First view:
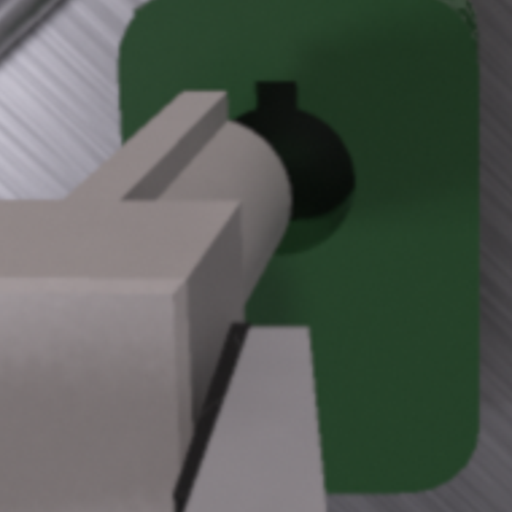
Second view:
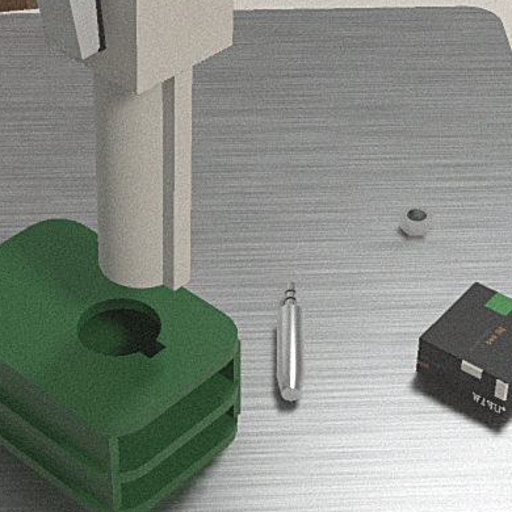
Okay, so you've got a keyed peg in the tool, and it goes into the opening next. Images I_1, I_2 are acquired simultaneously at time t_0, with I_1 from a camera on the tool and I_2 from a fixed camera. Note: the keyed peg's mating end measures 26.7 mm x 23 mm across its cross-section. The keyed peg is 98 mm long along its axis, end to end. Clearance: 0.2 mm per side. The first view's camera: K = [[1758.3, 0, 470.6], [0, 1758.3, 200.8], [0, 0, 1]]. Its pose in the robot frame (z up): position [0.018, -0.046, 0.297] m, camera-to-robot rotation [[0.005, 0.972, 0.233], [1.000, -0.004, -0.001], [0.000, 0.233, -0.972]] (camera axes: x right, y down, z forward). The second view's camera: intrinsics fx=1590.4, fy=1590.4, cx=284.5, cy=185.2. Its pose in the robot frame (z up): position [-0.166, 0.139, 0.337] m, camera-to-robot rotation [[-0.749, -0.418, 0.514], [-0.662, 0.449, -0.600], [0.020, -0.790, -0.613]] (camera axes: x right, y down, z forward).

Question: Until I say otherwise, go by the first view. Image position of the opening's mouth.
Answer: [279, 181]
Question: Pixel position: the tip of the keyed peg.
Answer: [210, 196]
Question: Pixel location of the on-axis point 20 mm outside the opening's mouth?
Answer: [263, 212]
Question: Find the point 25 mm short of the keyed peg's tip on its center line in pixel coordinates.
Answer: [175, 242]
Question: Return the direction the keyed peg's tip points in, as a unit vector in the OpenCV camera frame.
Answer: [0.04, -0.23, 0.97]
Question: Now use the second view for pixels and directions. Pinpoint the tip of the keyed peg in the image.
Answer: [141, 263]
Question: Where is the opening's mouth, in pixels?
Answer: [119, 326]
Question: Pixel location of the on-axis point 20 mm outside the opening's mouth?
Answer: [115, 271]
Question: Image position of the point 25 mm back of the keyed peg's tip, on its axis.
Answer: [140, 189]
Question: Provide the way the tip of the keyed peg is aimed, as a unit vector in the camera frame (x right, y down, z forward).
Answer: [-0.04, 0.81, 0.59]
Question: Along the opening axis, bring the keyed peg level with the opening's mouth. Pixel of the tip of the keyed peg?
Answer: [144, 316]
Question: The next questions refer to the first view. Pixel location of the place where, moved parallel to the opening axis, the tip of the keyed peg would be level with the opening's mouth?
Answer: [228, 167]
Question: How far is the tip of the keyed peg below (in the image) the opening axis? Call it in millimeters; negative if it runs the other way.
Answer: -2.2
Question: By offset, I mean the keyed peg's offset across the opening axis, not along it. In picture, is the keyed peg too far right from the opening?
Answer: No
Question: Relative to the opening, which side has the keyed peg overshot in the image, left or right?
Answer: Left
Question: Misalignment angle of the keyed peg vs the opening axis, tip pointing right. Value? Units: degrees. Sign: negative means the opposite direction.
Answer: 2
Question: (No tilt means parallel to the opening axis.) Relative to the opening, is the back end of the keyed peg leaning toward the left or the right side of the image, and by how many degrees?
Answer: Toward the left side, 2 degrees
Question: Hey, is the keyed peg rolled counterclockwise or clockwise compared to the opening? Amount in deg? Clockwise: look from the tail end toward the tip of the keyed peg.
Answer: 0°
